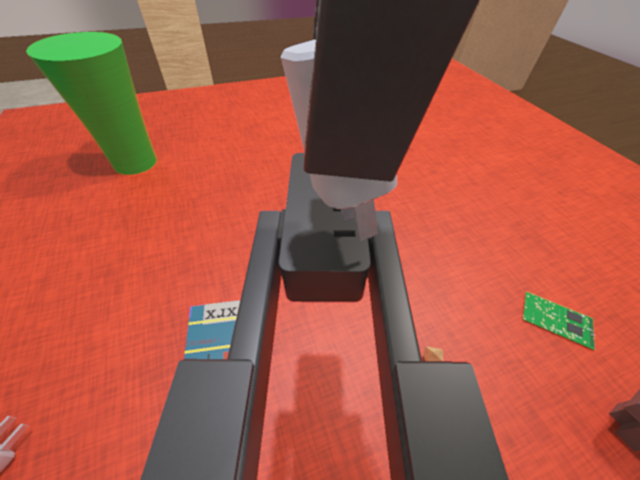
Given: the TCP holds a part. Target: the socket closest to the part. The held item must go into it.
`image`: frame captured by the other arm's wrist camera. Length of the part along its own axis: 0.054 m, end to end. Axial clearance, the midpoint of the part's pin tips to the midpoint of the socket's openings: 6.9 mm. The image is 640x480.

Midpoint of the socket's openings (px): (343, 220)
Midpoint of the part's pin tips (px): (359, 227)
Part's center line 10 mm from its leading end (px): (355, 202)
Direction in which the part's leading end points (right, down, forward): [0.20, 0.77, 0.61]
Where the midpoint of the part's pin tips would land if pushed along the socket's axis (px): (357, 240)
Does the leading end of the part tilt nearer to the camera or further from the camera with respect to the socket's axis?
Nearer
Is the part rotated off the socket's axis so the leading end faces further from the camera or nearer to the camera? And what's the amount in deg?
10 degrees nearer
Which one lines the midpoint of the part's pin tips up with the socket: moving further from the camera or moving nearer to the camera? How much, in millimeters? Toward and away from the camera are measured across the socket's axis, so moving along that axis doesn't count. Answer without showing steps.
9 mm further
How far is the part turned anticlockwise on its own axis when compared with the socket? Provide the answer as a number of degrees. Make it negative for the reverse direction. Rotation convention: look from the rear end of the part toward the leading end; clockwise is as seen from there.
22
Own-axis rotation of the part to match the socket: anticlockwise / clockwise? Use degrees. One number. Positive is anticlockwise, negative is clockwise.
-22
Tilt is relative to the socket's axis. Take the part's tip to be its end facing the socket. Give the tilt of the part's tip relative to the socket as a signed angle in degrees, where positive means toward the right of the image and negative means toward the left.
+13°
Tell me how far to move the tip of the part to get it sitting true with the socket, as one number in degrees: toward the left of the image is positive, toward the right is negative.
13°
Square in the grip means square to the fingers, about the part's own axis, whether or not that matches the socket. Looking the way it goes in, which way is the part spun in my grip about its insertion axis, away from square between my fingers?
Counterclockwise
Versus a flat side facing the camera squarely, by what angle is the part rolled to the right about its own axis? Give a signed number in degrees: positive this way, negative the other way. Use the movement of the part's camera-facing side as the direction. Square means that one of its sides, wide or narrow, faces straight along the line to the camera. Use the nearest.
21
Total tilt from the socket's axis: 16 degrees
